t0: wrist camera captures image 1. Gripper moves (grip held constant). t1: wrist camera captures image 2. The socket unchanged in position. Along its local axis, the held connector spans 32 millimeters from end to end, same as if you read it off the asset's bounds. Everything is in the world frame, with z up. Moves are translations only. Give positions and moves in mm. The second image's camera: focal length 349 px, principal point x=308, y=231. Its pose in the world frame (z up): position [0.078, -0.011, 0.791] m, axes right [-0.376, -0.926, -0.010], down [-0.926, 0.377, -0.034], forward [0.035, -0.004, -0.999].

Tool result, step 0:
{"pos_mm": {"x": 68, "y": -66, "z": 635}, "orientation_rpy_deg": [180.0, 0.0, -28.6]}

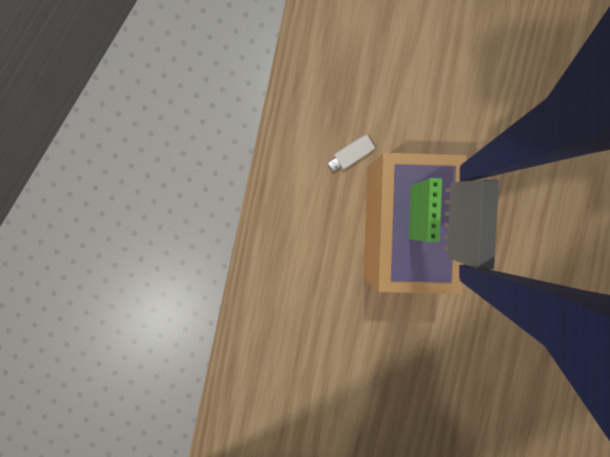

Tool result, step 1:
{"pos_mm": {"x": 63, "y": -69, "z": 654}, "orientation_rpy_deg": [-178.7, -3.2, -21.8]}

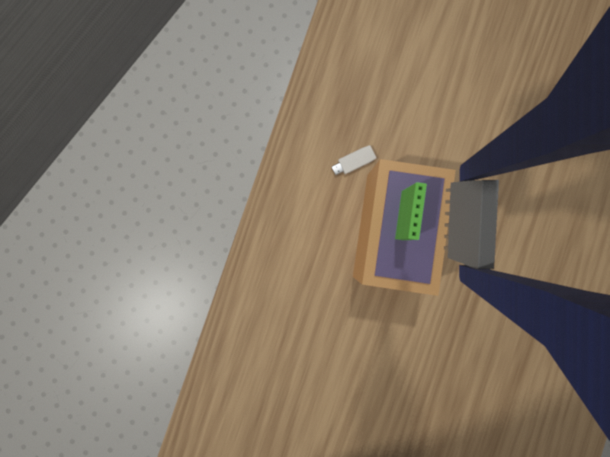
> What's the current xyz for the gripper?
{"x": 63, "y": -69, "z": 654}
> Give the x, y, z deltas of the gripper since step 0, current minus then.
{"x": -5, "y": -3, "z": 19}
